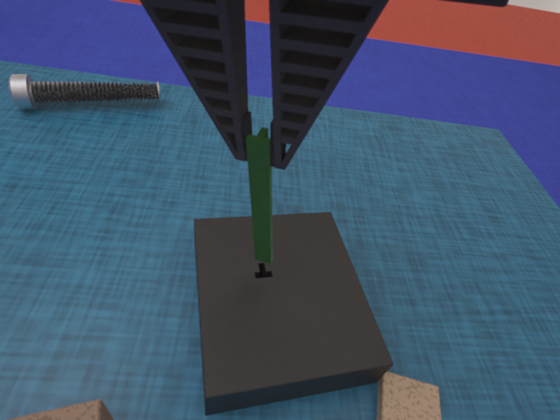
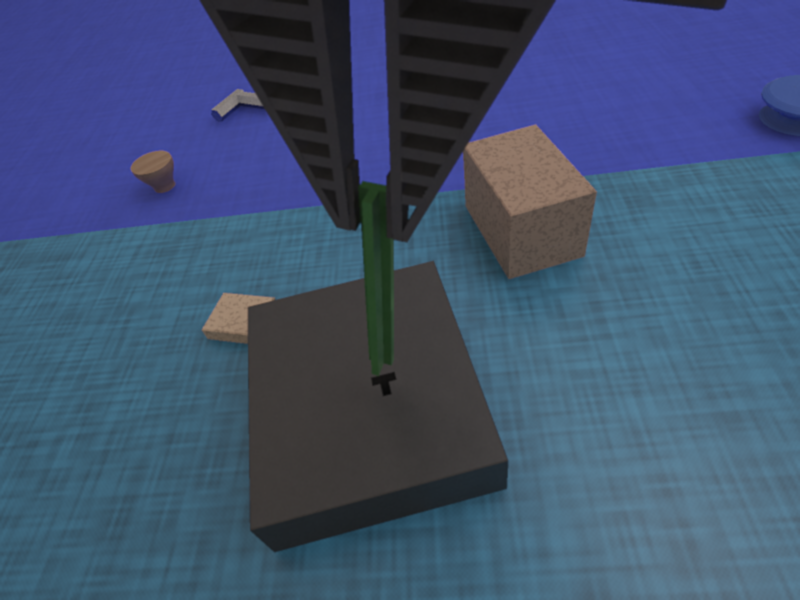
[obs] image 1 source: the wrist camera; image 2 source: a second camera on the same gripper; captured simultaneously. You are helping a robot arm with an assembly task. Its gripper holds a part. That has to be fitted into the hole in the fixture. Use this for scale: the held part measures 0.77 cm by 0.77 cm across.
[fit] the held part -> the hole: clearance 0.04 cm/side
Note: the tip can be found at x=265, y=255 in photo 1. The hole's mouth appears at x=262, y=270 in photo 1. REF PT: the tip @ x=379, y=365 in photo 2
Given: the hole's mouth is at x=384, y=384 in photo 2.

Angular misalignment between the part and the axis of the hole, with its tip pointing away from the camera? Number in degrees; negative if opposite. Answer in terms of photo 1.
3
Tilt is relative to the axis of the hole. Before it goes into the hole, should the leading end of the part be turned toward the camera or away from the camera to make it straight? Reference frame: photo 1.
toward
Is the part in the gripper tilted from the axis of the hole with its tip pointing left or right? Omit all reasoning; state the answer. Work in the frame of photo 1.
Right
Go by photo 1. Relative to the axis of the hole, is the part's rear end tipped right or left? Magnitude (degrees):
Left, 8°
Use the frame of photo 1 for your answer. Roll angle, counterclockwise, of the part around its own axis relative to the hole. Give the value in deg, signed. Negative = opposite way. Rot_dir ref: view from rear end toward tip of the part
-29
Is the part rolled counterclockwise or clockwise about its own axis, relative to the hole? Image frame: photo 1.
Clockwise
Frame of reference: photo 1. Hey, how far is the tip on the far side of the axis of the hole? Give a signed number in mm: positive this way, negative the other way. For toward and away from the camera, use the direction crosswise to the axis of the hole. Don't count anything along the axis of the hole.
0.1
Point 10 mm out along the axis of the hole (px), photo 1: x=265, y=258
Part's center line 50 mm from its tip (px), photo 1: x=262, y=173
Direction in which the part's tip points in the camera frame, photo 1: [-0.02, 0.68, 0.73]
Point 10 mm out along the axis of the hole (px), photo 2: x=380, y=368
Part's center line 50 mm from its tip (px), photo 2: x=374, y=249
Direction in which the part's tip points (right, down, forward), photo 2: [-0.02, 0.68, 0.73]
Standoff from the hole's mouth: 12.0 mm
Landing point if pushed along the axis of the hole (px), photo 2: x=385, y=385
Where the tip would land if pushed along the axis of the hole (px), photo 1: x=262, y=270
